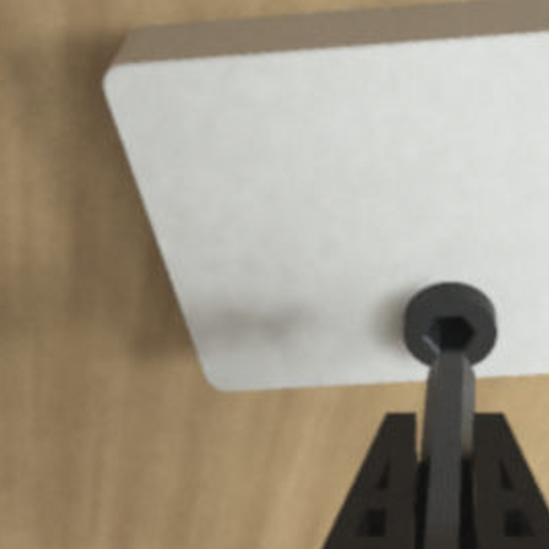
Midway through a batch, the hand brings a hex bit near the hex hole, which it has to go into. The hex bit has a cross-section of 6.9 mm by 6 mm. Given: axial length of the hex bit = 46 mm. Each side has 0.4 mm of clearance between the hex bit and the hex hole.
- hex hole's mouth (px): (450, 335)
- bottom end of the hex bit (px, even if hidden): (451, 371)
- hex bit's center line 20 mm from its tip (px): (447, 446)
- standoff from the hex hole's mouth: 13.1 mm
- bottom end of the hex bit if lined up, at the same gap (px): (450, 391)
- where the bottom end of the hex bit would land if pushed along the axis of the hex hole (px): (451, 315)
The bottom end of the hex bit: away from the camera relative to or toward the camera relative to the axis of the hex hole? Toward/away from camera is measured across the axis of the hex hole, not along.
toward
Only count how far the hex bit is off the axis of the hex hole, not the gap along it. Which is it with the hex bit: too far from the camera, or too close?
Too close to the camera, 3.9 mm.
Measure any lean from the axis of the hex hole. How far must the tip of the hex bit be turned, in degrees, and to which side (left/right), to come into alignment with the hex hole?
2 degrees, left
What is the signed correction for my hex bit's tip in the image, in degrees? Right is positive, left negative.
-2°
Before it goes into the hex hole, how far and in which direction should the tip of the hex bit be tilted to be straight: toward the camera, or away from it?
13° toward the camera
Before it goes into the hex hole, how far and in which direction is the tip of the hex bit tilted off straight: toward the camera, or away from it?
13° away from the camera
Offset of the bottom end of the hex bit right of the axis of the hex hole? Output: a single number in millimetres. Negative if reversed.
0.1
